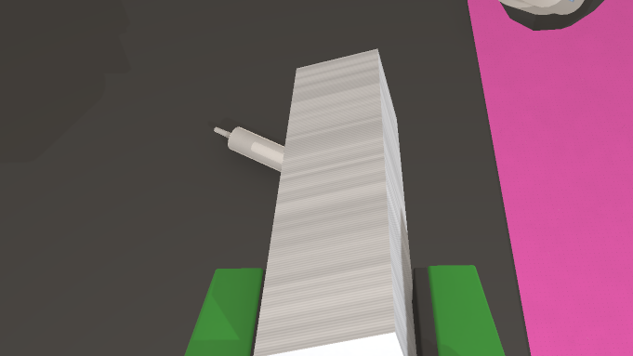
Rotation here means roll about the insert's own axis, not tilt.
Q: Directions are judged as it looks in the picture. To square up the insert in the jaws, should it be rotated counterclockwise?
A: No
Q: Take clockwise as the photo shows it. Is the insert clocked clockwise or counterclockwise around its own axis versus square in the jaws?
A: Counterclockwise
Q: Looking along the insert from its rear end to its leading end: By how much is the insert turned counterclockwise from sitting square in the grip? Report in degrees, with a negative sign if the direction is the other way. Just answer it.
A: 14
